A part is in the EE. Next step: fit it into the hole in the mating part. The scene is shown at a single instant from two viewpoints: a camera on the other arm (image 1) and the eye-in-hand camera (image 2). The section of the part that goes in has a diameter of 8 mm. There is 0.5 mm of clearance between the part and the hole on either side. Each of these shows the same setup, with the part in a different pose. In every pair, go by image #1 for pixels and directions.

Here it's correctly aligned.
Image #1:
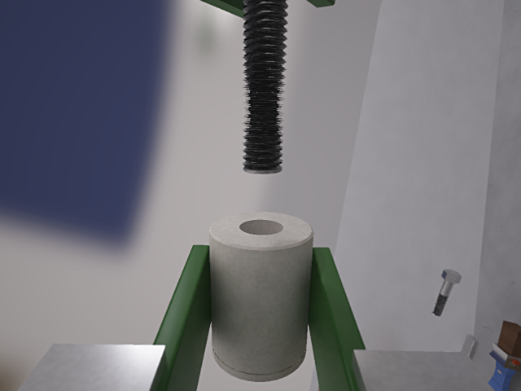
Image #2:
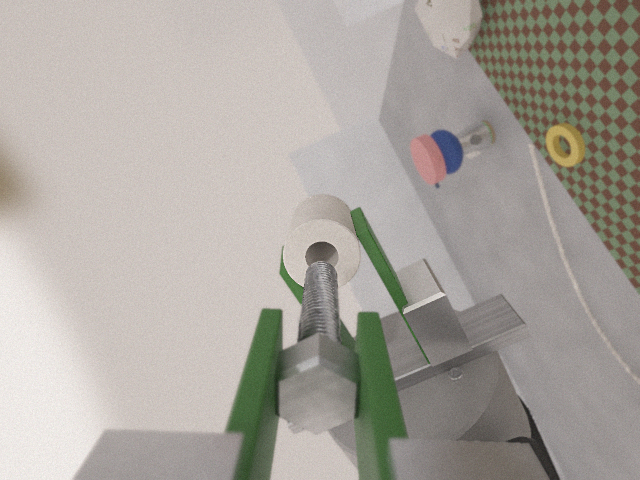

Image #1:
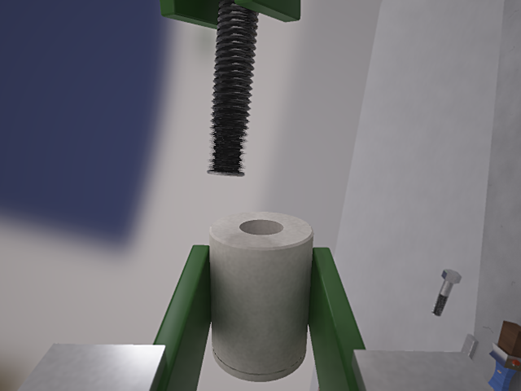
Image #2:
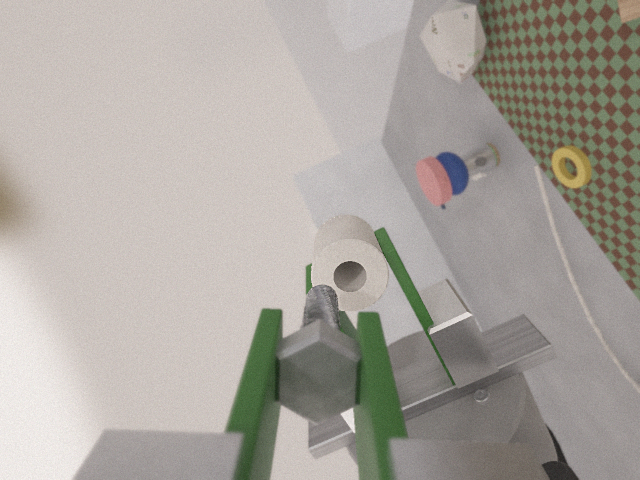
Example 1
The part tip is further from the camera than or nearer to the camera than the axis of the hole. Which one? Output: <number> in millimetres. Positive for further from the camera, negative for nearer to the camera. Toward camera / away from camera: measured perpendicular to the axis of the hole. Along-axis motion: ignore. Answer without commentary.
2.4
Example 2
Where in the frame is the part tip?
(225, 174)
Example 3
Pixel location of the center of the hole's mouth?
(261, 226)
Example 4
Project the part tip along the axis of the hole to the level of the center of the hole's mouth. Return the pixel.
(226, 222)
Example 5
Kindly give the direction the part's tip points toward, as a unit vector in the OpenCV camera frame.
[-0.09, 0.99, 0.11]
